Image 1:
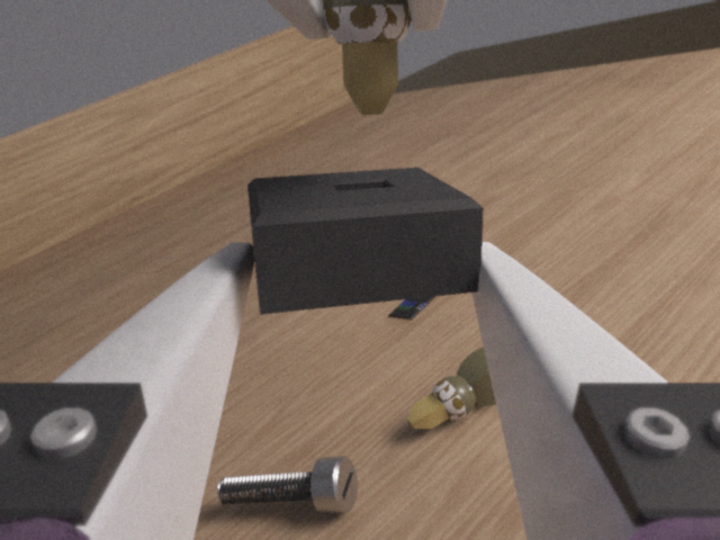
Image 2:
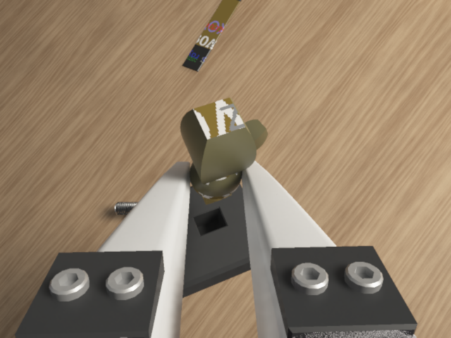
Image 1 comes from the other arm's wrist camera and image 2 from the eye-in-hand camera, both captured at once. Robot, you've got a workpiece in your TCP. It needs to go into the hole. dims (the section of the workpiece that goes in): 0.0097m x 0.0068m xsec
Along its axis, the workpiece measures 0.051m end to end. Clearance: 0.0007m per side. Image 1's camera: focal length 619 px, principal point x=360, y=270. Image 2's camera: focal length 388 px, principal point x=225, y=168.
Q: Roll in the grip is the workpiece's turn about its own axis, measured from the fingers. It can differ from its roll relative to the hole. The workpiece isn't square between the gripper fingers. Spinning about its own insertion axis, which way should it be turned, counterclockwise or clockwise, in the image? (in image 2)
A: clockwise
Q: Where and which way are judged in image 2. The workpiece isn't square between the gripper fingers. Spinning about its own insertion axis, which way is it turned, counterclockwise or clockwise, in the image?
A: counterclockwise
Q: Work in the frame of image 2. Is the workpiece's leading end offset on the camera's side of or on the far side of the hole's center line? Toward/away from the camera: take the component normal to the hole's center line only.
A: far side
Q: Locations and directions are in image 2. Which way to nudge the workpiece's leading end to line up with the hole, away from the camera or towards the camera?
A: towards
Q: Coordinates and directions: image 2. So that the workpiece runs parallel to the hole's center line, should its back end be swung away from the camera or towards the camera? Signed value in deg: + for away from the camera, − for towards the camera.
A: 0
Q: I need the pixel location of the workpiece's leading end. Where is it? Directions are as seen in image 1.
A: x=371, y=114
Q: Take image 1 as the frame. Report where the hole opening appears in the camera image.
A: x=361, y=184
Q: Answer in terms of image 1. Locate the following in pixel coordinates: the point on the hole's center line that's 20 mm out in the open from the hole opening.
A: x=358, y=82
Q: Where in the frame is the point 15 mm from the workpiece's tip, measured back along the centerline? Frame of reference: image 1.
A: x=369, y=35
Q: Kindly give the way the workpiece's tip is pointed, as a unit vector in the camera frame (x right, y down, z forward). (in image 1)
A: [0.03, 0.95, 0.32]
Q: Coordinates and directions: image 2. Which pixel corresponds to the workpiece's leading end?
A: x=214, y=198
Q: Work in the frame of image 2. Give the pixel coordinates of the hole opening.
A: x=209, y=221
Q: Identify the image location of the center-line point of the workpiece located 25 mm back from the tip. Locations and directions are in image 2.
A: x=216, y=166
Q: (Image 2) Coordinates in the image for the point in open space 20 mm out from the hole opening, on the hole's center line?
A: x=210, y=201
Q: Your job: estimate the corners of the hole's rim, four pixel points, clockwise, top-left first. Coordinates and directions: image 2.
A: x=193, y=217, x=218, y=207, x=226, y=225, x=200, y=235
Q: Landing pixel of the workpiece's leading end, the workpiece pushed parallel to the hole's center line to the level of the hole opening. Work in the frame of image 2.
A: x=214, y=212
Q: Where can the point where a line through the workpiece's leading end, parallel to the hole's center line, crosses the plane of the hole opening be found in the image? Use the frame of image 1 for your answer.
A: x=372, y=181
